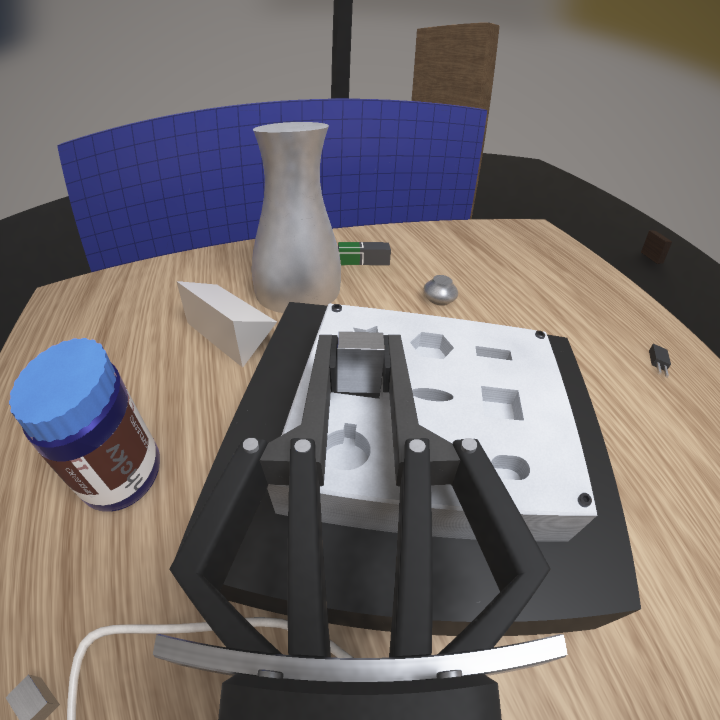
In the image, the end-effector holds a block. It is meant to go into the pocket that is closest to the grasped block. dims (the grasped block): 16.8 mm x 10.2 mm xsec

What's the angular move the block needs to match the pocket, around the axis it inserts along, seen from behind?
8.0 degrees clockwise
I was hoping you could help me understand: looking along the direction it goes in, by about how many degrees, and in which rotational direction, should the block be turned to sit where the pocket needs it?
8.0° clockwise
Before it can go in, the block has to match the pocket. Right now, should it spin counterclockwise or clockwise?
clockwise
